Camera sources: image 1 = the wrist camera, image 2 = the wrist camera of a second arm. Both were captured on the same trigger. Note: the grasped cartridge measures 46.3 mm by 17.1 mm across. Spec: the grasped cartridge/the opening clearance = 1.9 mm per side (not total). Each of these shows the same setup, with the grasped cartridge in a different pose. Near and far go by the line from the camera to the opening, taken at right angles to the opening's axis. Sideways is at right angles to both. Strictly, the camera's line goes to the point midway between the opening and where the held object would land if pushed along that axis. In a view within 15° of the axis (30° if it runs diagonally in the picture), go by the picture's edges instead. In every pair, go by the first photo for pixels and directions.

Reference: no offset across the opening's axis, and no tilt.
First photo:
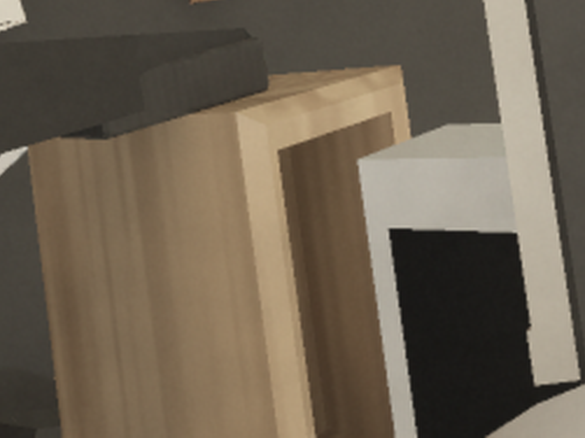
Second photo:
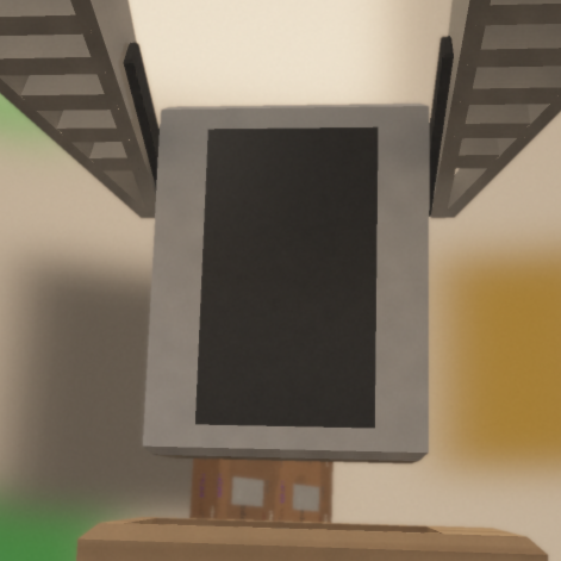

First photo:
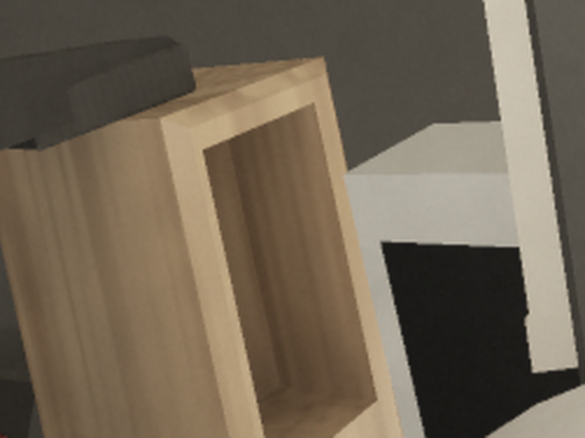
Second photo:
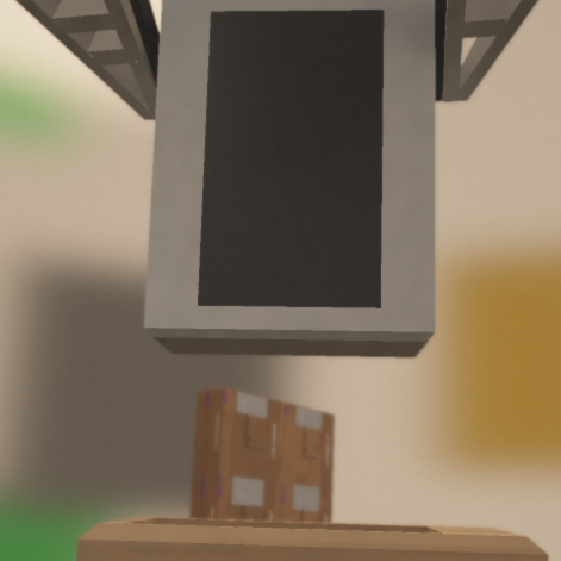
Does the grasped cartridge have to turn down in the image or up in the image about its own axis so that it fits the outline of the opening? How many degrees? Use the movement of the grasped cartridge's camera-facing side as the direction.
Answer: 1° up
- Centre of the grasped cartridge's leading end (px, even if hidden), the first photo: [421, 314]
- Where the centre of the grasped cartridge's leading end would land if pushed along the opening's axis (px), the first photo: [272, 300]
